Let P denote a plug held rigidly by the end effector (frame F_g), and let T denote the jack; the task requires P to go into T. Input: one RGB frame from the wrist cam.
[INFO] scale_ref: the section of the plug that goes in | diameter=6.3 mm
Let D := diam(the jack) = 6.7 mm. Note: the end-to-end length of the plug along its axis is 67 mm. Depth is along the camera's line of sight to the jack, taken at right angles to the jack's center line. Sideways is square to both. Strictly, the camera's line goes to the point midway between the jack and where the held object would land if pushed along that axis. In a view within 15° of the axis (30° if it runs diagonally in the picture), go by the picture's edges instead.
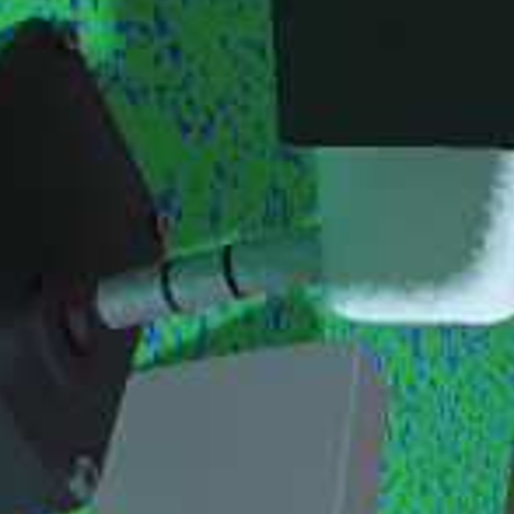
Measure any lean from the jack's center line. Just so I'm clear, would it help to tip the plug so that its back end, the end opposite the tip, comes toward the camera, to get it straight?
No
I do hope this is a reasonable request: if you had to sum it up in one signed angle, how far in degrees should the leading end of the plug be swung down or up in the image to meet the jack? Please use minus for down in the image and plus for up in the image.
-2°
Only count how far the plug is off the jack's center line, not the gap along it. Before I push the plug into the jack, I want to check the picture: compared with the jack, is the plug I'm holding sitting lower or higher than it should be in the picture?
higher
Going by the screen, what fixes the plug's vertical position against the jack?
Bring it lower
